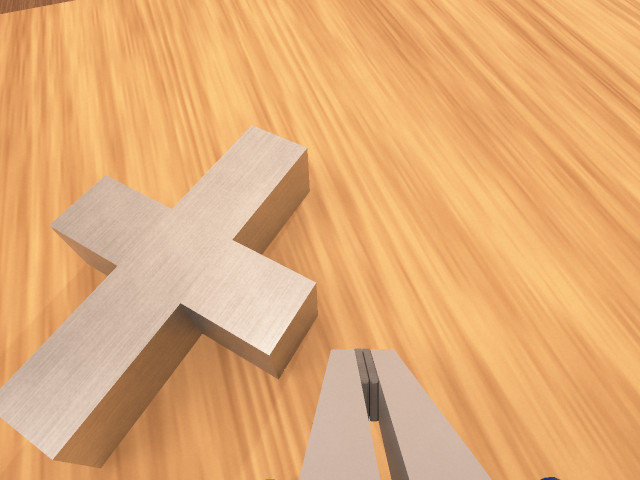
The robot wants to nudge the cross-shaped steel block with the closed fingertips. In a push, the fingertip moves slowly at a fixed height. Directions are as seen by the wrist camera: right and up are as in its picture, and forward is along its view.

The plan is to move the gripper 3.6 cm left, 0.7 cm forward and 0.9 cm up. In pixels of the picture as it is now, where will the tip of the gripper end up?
(236, 327)

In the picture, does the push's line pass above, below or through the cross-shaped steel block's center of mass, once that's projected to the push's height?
Below it

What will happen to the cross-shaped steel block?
It slides, and turns clockwise by about 10° (seen from above).

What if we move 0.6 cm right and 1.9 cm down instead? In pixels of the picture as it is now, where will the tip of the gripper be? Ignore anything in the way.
(384, 432)

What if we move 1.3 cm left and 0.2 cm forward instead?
(313, 363)
